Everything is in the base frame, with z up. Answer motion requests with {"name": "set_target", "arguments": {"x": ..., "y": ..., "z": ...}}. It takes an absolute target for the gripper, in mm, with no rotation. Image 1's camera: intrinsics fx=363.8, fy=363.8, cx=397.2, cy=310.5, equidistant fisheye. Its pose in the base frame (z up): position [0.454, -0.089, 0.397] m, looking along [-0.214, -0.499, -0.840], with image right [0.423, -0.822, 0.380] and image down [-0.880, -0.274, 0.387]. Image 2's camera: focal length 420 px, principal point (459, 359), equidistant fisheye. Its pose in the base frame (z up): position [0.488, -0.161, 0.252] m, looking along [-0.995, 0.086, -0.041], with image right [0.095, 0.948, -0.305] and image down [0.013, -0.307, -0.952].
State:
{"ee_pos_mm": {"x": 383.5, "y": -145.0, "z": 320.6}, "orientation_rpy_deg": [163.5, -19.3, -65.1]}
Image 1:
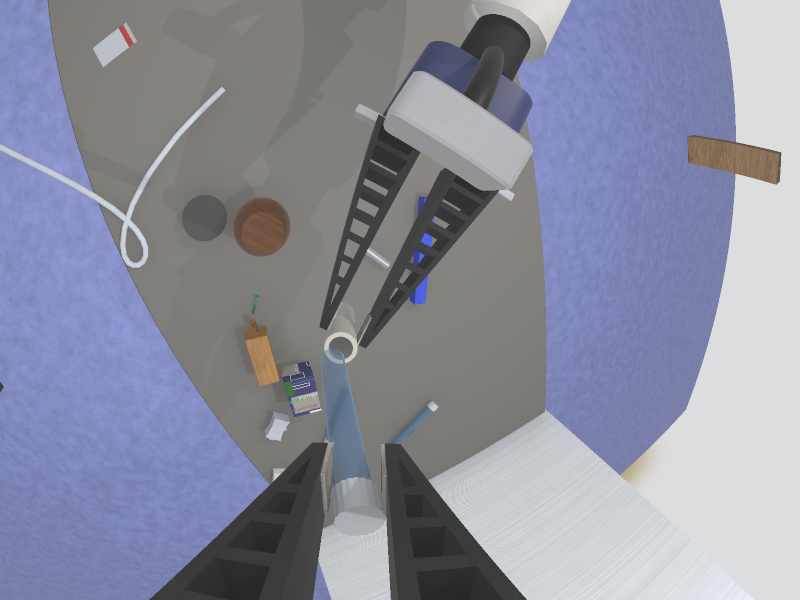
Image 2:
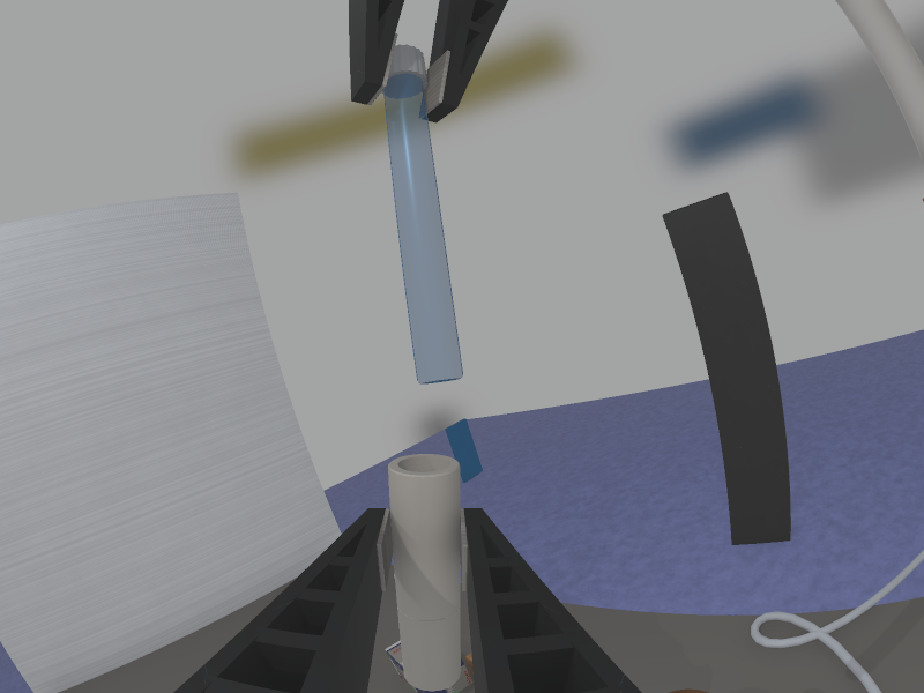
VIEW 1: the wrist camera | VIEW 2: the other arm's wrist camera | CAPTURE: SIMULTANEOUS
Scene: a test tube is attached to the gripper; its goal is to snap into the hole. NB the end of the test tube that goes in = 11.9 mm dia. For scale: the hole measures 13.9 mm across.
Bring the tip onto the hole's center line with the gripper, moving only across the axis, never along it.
{"name": "set_target", "arguments": {"x": 382.5, "y": -149.4, "z": 322.0}}
